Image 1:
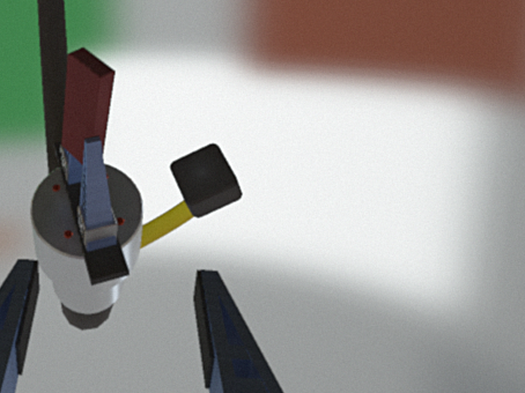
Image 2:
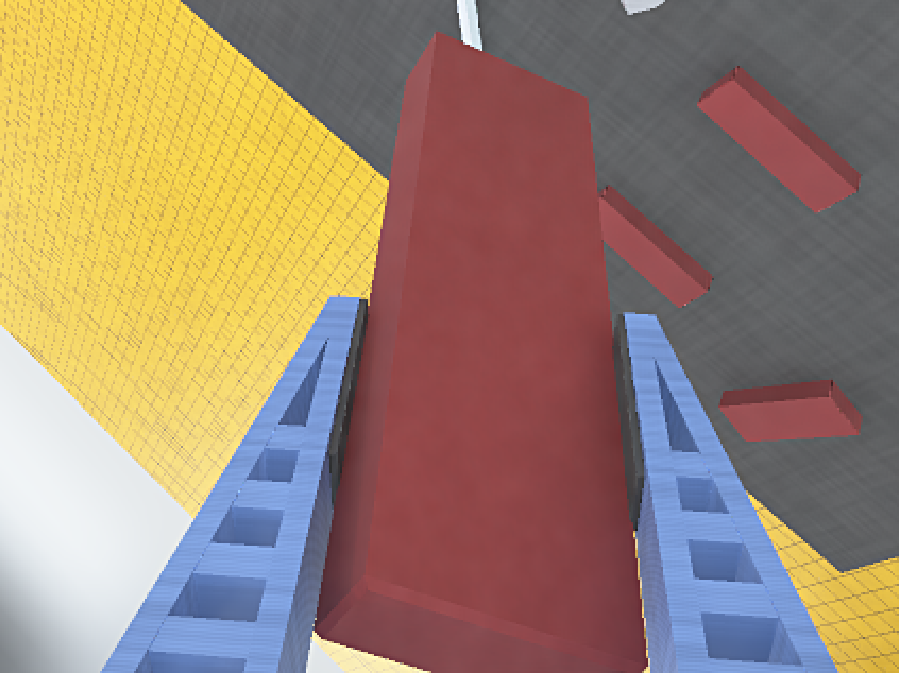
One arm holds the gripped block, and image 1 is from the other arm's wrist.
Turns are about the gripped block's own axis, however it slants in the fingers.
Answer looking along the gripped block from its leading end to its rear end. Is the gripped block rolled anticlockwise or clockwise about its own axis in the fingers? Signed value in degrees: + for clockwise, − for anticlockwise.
-26
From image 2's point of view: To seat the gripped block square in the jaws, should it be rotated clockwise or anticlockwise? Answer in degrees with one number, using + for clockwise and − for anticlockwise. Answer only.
-26
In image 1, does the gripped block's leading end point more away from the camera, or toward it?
Toward
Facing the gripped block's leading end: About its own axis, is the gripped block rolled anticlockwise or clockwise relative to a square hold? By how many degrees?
Anticlockwise, 26°
